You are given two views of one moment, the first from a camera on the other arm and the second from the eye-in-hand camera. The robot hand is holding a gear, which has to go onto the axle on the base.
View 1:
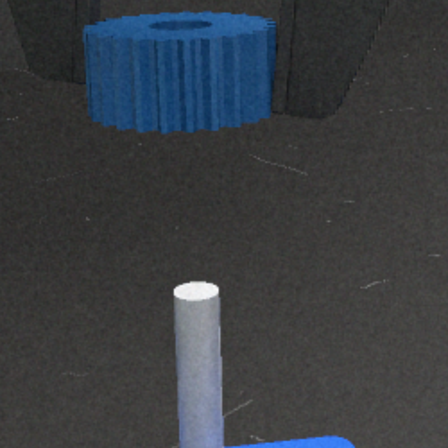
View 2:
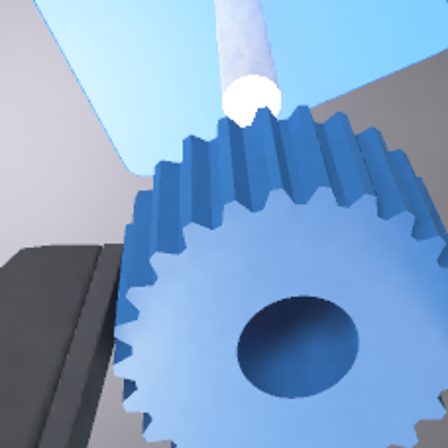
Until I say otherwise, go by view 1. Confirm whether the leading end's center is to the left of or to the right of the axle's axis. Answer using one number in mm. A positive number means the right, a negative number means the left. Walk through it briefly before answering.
Leading end at (183,109), axle at (196,290)
Gap along the axis ≈ 29.5 mm
Pushed straight on, it lands at (190,292)
Its miss has a component of 5.5 px to the left
Scale that way ≈ 6.39 px/mm
Offset = 5.5 / 6.39 = 0.9 mm
Final answer: -0.9
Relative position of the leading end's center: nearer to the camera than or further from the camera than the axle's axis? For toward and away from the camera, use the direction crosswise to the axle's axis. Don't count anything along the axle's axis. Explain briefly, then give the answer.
View 1: leading end at (183,109), axle at (196,290)
View 2: leading end at (281,245), axle at (252,102)
Let g be the gap along the axis, d the offset away from view 1's camera, and s the offset to the right in view 1
s ≈ -0.9 mm
In view 1 it looks 26.8 mm out along the axis: 0.92 g + 0.39 d = 26.8
In view 2 it looks 13.0 mm out along the axis: 0.46 g + 0.87 d + 0.17 s = 13.0
Solving: g = 29.3 mm, d = -0.4 mm
Final answer: nearer
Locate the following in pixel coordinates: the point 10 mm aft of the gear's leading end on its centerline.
(181,43)
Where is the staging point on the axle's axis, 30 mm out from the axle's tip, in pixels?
(189,104)
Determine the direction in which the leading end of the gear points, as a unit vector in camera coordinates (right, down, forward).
[0.02, 0.97, 0.26]
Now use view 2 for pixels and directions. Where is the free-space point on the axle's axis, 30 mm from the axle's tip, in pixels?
(275,258)
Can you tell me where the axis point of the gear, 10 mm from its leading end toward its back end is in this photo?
(294,323)
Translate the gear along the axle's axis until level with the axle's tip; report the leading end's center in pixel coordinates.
(257,95)
